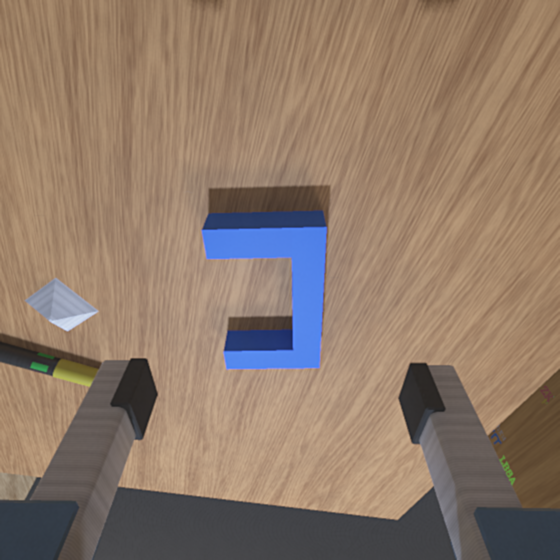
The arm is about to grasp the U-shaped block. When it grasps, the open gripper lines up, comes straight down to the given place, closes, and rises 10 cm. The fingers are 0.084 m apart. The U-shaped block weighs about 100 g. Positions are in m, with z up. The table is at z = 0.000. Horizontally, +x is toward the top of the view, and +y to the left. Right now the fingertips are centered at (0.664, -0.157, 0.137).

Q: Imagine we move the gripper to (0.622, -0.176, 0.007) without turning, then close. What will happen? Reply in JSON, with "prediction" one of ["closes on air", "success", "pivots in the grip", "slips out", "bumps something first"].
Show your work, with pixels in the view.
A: Open fingertips: (248, 265) and (368, 267)
Their height above the table: 0.007 m
Way in: clear.
The fingers overlap it by 0.016 m from their tips.
Width at the pads: 0.020 m
Once gripped, the pads press on it head-on.
Weight: about 100 g
Center of mass: (282, 298), 0.030 m horizontally from the middle of where it's gripped
The pads can hold that.
Answer: {"prediction": "success"}

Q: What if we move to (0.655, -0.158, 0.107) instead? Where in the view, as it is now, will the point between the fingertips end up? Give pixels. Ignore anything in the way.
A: (281, 335)

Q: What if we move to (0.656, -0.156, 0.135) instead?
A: (274, 389)
